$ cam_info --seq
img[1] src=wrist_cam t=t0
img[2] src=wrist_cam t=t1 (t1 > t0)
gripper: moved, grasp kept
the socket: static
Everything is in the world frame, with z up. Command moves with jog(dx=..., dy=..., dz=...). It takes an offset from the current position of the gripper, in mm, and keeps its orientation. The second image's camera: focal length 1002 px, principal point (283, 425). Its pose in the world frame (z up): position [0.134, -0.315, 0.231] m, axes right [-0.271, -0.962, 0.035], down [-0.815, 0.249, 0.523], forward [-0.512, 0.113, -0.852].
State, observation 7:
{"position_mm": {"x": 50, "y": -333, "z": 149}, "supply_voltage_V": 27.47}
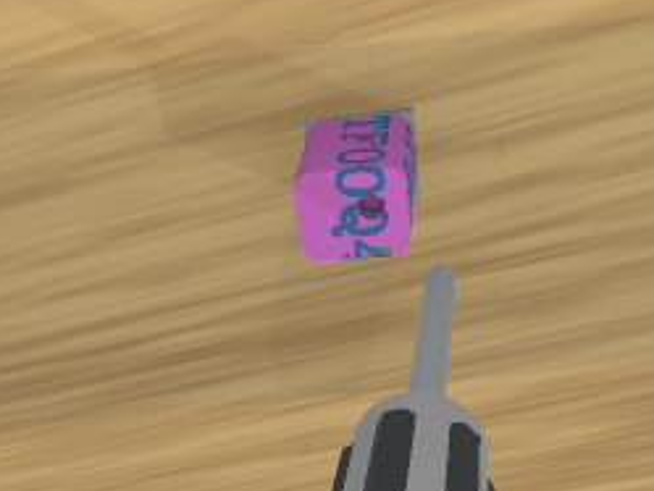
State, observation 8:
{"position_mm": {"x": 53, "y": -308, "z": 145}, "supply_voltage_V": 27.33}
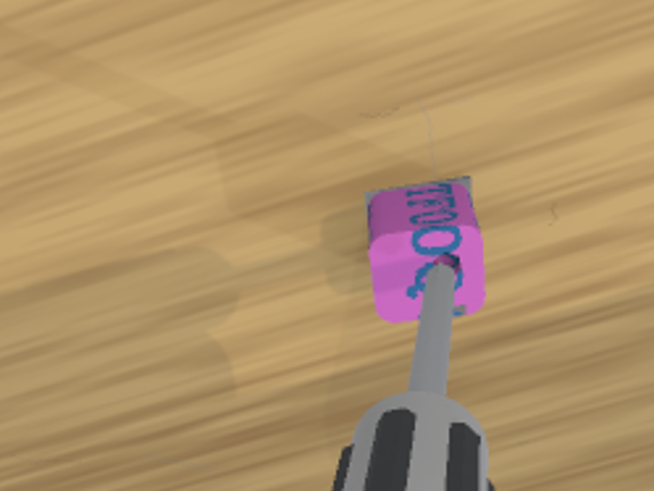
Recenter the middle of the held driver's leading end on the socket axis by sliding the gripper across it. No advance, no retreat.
jog(dx=-1, dy=-2, dz=0)
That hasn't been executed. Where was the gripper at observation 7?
{"x": 50, "y": -333, "z": 149}
